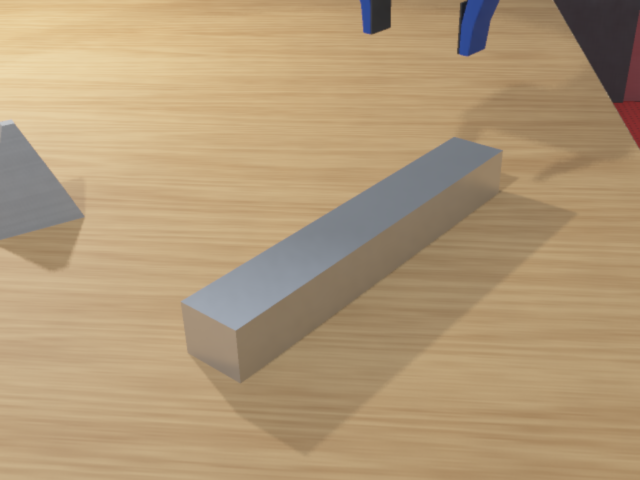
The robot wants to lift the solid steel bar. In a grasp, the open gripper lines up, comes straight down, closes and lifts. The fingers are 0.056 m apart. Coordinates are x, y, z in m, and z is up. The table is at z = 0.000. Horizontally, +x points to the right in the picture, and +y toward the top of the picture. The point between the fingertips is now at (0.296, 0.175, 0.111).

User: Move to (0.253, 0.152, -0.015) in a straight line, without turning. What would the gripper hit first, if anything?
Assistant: The solid steel bar
